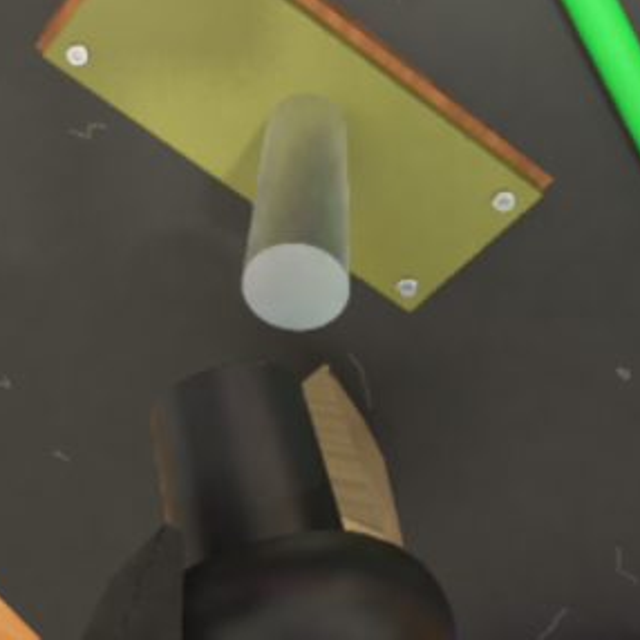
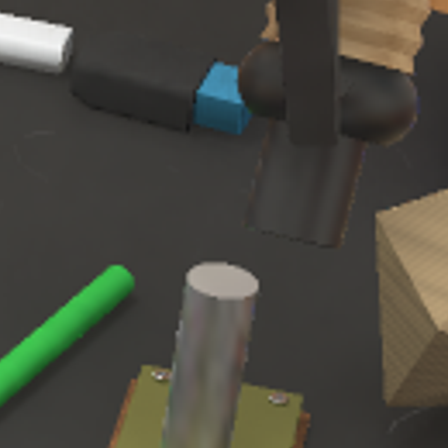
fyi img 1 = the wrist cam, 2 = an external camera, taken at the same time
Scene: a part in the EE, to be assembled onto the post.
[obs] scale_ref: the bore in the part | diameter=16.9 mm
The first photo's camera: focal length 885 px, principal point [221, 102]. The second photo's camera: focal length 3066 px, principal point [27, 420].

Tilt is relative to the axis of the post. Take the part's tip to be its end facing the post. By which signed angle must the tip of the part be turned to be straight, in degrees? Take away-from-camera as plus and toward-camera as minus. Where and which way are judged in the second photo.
+25°
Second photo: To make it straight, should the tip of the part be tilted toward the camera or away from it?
The tip should be tilted 25° away from the camera.
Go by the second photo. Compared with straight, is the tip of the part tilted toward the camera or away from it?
The tip is tilted 25° toward the camera.
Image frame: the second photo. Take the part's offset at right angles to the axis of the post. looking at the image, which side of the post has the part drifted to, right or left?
right
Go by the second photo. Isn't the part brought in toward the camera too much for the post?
Yes
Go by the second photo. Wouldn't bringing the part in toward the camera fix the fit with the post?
No
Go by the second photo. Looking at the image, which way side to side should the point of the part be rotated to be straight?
Right
